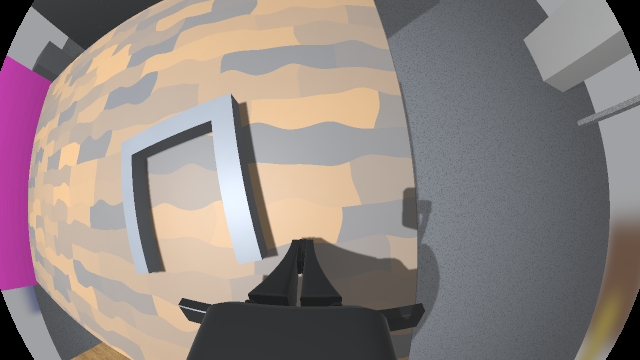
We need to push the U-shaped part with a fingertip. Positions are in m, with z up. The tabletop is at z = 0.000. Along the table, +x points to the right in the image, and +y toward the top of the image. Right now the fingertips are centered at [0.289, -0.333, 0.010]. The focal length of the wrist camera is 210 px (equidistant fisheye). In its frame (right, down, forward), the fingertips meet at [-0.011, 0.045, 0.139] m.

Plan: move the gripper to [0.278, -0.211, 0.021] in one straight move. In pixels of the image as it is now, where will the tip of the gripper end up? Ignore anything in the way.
[289, 75]

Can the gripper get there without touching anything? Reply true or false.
true

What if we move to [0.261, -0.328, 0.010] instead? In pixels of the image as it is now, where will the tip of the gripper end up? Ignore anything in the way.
[263, 236]
